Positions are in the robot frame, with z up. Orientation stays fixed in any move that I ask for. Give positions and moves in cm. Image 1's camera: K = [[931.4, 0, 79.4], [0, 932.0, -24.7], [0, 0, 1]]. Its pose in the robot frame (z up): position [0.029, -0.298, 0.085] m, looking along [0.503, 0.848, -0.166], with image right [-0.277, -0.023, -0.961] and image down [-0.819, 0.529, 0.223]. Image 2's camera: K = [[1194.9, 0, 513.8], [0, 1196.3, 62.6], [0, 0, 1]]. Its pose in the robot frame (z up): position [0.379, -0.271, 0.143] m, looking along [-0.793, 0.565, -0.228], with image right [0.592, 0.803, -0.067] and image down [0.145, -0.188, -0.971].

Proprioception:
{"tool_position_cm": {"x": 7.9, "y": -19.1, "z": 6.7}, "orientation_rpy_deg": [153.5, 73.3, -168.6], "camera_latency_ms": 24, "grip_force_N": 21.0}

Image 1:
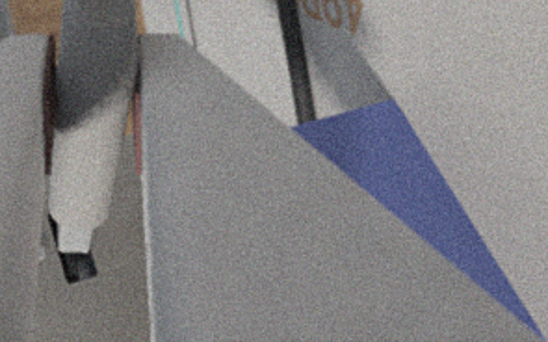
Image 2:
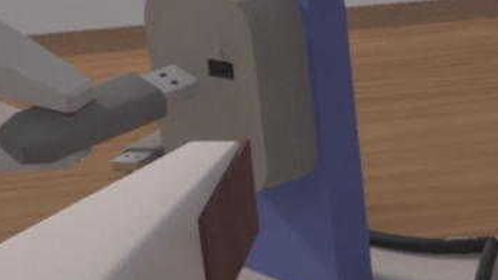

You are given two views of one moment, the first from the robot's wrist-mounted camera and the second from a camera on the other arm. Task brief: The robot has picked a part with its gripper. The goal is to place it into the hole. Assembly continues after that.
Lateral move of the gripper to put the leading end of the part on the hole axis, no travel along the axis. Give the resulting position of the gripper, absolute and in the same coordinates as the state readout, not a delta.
{"x": 8.0, "y": -19.1, "z": 6.7}

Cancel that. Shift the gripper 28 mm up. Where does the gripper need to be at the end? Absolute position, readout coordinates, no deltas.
{"x": 7.9, "y": -19.1, "z": 9.5}

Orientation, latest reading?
[153.5, 73.3, -168.6]
